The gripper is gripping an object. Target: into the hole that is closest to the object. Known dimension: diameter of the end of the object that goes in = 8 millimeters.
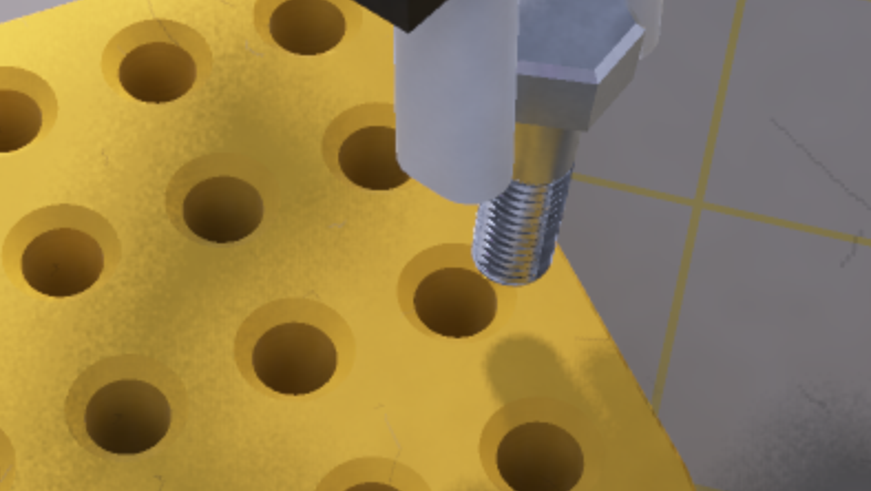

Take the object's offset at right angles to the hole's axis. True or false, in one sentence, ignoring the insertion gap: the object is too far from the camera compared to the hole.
False, it is not too far from the camera.
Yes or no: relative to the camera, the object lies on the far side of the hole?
No
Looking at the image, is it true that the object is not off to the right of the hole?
No
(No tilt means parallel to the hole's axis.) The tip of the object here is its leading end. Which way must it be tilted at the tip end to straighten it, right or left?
right
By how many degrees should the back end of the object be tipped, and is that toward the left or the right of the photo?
1.8°, toward the left.
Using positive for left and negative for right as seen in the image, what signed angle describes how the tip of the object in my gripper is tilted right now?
1.8°
